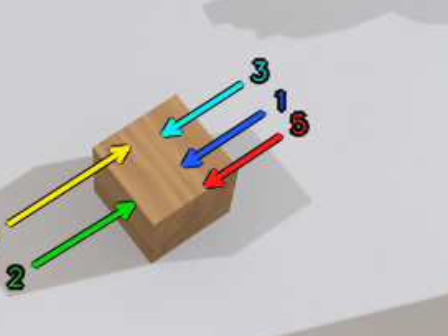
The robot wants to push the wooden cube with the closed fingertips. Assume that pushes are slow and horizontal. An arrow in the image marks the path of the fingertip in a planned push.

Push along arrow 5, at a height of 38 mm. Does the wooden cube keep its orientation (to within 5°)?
No
